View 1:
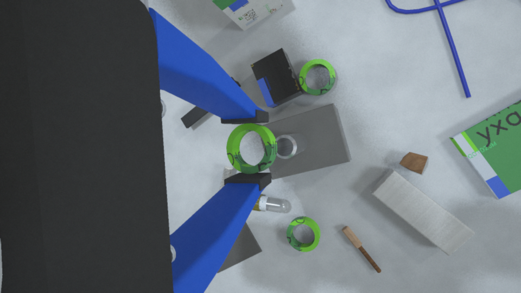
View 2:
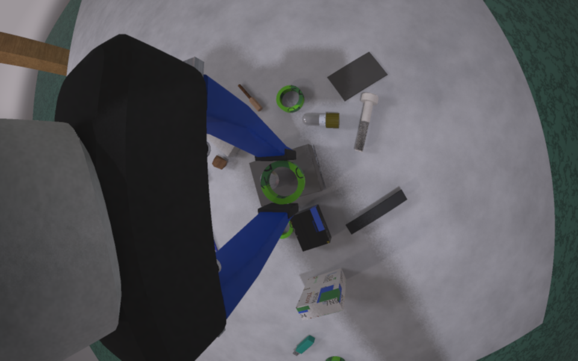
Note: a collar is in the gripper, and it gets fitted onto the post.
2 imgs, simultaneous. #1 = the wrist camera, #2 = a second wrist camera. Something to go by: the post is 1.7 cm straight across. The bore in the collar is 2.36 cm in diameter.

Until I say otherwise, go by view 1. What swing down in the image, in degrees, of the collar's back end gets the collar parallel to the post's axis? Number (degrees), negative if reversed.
4.8
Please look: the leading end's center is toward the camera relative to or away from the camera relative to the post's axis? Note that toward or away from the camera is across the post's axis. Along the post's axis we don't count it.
away
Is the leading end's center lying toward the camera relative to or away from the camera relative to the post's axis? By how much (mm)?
16.8 mm away
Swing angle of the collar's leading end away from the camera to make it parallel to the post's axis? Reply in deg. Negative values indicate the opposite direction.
5.7
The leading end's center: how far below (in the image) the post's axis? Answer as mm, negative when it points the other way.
-4.2
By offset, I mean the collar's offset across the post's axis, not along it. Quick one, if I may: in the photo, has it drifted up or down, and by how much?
Up, 4.2 mm
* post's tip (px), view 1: (284, 147)
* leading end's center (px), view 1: (254, 148)
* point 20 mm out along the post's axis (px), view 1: (276, 149)
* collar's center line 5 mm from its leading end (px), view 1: (251, 148)
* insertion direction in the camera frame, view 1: [0.32, -0.07, 0.95]
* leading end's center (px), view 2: (284, 181)
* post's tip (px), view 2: (268, 180)
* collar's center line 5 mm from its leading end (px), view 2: (283, 181)
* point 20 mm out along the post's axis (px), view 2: (259, 181)
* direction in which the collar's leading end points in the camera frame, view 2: [0.15, -0.12, 0.98]
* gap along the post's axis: 12.1 mm
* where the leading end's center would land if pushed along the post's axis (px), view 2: (288, 180)
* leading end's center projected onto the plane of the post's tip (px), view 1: (260, 146)
